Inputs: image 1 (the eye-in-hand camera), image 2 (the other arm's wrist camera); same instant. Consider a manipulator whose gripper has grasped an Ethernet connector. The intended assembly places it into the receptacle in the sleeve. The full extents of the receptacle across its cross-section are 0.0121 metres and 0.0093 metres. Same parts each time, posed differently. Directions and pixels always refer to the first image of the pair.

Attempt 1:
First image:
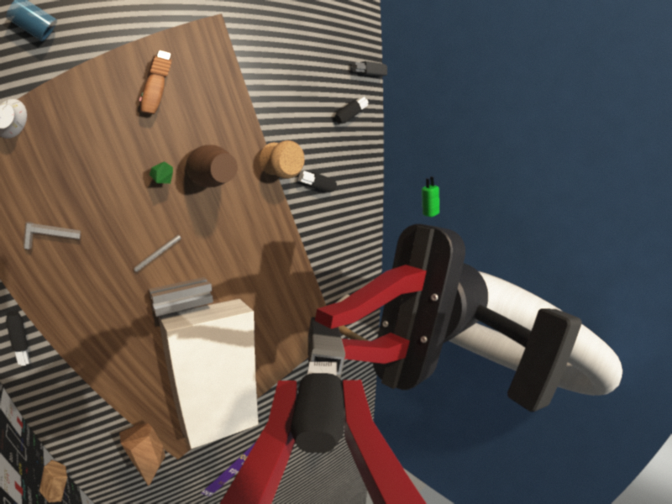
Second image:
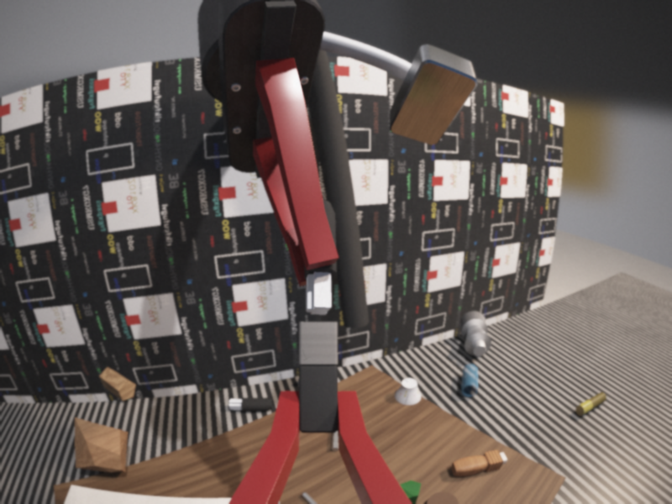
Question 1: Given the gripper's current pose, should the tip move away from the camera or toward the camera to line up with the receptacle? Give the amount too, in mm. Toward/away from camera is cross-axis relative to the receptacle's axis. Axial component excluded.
away, 1 mm

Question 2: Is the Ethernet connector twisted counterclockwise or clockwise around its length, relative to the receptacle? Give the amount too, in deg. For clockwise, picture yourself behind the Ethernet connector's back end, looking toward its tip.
counterclockwise, 9°

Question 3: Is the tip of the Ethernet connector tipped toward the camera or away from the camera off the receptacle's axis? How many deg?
away, 1°

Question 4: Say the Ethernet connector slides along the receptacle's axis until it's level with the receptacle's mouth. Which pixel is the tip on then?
(322,362)

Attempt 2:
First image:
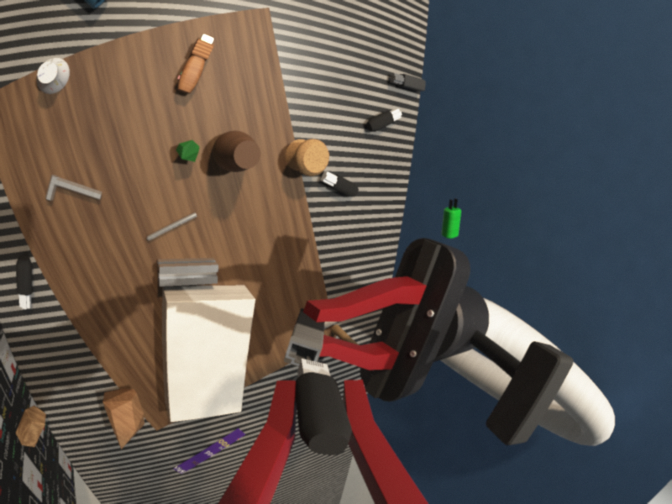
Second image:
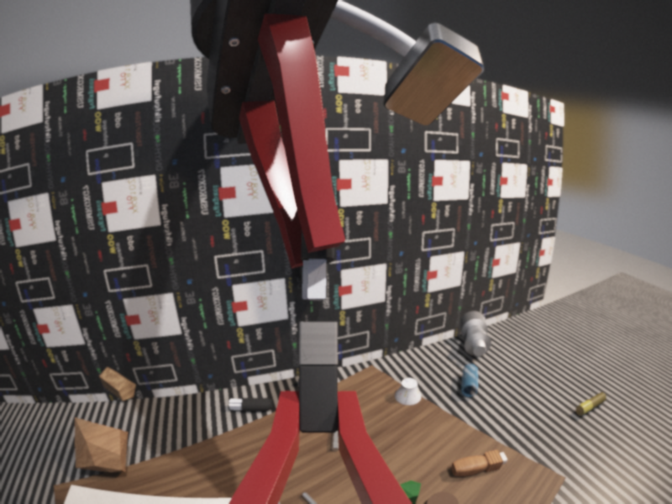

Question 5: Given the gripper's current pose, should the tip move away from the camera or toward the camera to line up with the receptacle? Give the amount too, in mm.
toward, 1 mm

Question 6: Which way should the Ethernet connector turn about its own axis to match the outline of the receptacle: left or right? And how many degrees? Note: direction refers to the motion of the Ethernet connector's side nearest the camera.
0°

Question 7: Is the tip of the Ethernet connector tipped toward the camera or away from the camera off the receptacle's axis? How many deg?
toward, 1°

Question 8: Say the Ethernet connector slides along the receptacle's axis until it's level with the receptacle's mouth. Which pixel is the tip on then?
(313,358)

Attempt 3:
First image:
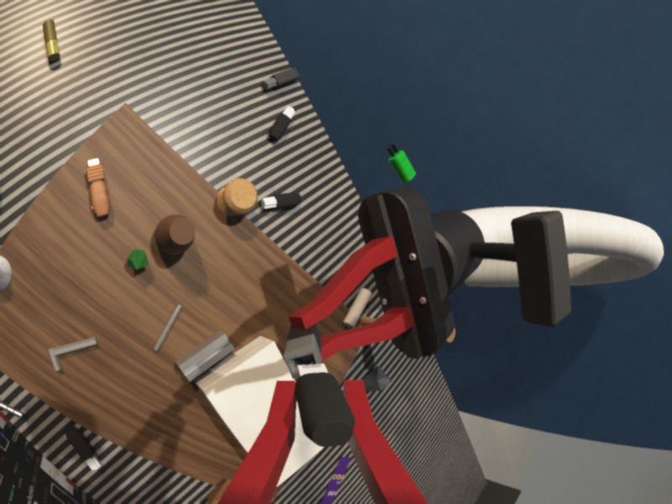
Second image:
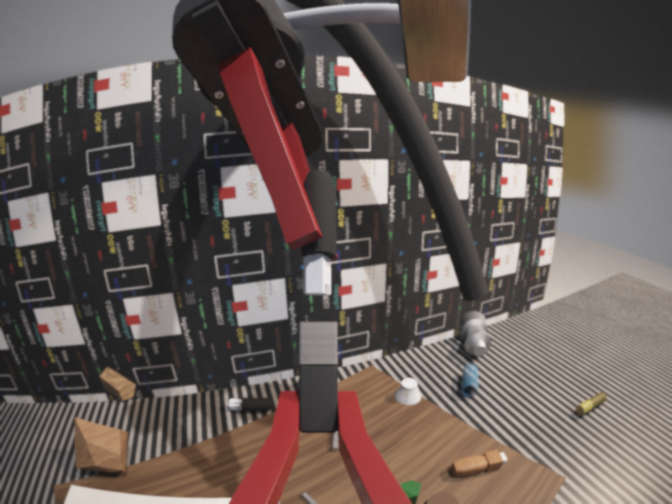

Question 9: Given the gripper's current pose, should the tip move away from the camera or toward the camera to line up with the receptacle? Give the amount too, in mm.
away, 2 mm

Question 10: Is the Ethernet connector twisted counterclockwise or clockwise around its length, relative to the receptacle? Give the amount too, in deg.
clockwise, 16°

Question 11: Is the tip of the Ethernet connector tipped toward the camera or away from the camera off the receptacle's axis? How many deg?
away, 3°

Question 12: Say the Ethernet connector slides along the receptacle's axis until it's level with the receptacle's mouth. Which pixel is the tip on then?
(311,360)

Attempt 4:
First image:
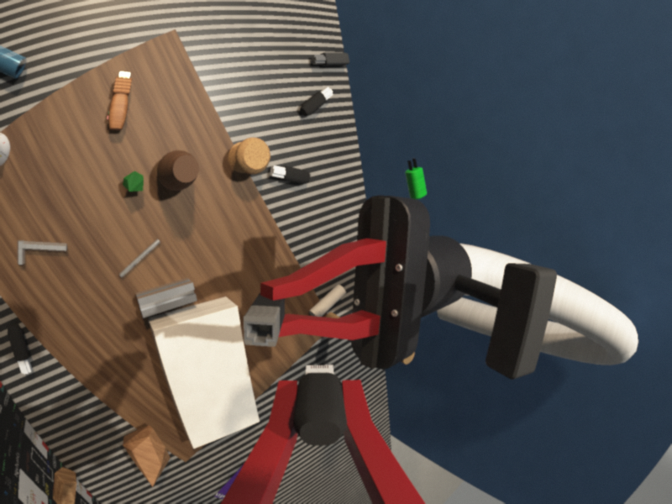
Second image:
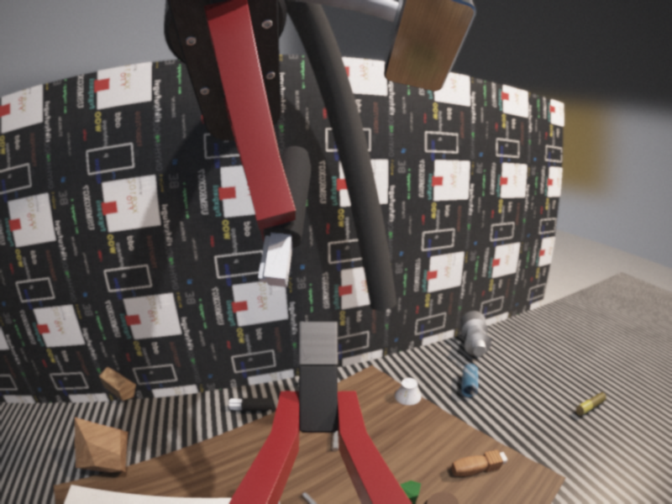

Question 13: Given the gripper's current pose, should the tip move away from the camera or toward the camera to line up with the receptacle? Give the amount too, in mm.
toward, 9 mm

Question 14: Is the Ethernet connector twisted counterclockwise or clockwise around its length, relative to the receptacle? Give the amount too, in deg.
counterclockwise, 3°

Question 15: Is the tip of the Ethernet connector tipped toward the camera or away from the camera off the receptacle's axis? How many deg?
away, 5°

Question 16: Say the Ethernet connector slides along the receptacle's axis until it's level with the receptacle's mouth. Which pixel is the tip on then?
(319,361)
